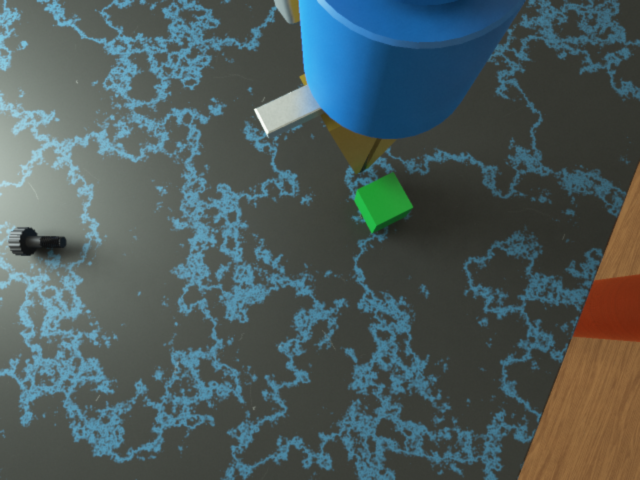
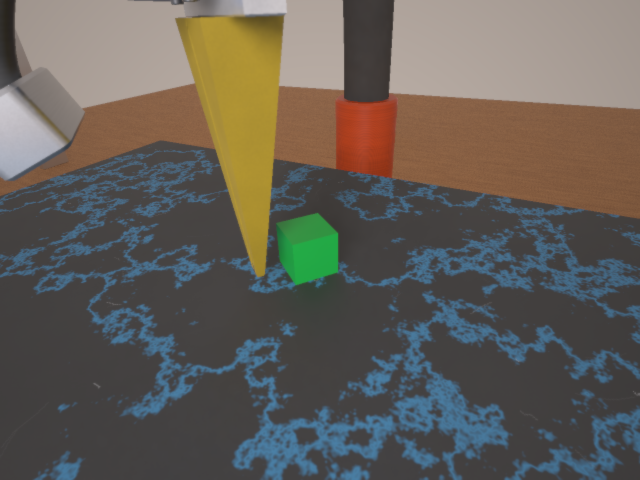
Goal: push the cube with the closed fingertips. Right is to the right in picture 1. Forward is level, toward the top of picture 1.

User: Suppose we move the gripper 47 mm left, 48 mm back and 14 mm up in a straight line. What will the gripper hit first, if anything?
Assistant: Nothing
